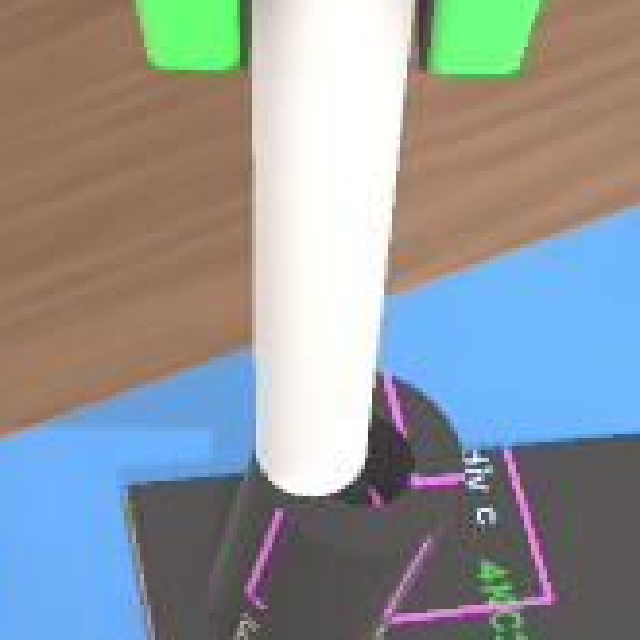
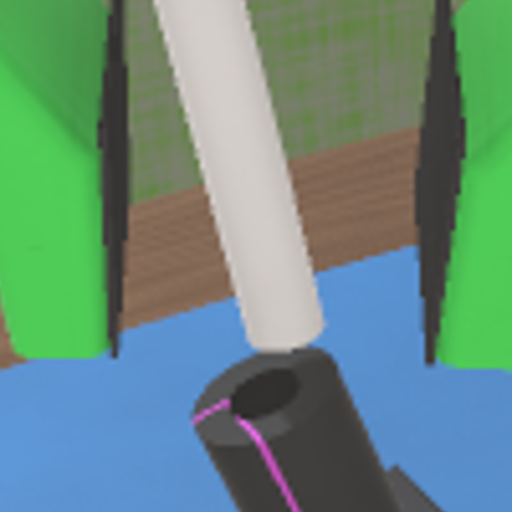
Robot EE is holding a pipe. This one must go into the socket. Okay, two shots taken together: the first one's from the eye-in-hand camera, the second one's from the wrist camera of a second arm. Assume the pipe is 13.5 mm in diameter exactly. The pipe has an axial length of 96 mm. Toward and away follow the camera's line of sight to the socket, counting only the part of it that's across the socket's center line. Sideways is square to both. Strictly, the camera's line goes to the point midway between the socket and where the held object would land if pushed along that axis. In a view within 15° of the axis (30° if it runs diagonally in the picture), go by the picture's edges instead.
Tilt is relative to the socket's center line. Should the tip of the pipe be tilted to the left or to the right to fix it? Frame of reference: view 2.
The tip should be tilted to the right.
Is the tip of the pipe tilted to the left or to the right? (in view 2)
The tip is tilted to the left.
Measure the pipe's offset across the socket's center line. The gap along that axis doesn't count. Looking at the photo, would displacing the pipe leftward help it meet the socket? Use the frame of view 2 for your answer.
Yes
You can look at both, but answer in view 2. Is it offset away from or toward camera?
Away
